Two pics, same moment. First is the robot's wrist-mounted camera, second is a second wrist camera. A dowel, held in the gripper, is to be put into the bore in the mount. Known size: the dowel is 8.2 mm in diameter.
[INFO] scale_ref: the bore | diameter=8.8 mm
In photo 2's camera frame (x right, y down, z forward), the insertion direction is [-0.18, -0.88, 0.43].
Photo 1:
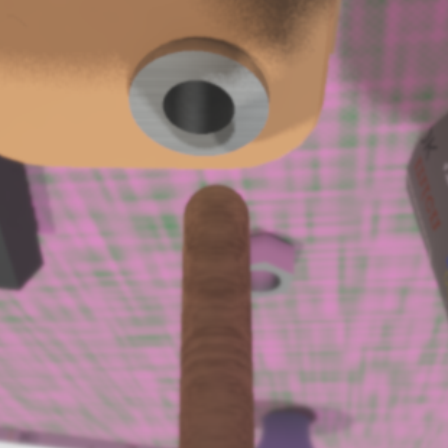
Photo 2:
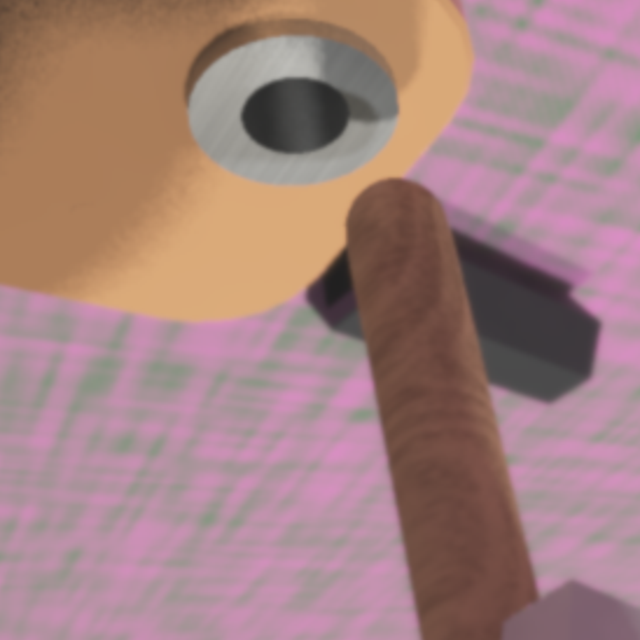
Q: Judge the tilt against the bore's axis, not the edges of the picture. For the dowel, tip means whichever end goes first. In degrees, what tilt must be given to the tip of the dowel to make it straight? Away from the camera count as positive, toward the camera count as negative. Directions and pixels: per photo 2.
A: -3°
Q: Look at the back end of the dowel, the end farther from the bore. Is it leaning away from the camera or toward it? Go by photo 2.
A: Toward it
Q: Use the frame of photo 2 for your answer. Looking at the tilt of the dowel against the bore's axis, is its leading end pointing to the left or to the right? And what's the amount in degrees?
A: 1 deg left
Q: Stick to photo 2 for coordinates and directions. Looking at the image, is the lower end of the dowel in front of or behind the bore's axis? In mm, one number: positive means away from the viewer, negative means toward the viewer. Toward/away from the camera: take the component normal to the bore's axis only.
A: 1.8
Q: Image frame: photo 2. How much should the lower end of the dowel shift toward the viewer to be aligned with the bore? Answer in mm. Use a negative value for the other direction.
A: 1.8
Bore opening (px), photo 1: (198, 108)
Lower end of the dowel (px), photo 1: (216, 192)
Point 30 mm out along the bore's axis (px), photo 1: (179, 331)
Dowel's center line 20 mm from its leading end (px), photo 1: (216, 335)
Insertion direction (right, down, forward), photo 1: [0.06, -0.92, 0.38]
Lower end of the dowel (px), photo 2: (388, 192)
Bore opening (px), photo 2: (296, 117)
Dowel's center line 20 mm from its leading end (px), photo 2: (433, 400)
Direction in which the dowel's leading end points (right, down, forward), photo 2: [-0.21, -0.86, 0.47]
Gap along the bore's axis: 7.4 mm
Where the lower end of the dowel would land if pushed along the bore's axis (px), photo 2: (376, 122)
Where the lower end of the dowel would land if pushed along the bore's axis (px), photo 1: (219, 145)
